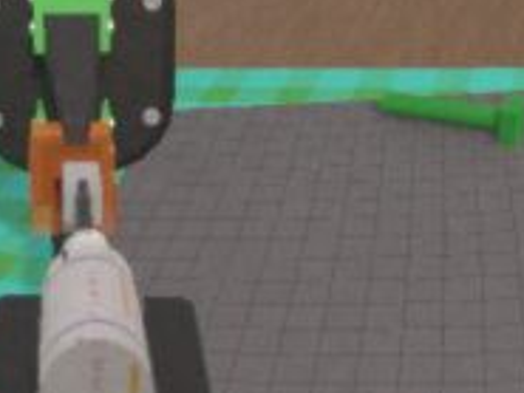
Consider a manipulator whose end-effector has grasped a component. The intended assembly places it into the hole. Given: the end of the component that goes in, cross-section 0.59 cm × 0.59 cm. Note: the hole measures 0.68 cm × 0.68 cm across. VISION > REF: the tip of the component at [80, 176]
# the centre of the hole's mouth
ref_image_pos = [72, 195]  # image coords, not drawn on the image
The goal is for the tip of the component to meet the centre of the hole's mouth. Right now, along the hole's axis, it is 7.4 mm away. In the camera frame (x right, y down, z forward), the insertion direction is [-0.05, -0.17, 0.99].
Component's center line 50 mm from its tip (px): [89, 304]
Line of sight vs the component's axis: 18.9°
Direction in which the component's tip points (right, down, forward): [-0.05, -0.17, 0.99]
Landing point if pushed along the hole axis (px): [79, 163]
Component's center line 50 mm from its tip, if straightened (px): [89, 304]
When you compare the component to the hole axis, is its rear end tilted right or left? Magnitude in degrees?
0.0°
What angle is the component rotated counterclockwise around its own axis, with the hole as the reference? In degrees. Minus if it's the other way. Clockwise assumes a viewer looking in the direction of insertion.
-1.7
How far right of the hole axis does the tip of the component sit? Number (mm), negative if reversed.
+2
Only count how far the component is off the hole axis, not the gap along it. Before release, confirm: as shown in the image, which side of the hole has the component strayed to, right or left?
Right
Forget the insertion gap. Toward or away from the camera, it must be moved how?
Away from the camera
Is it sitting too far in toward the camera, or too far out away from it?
Too far in toward the camera
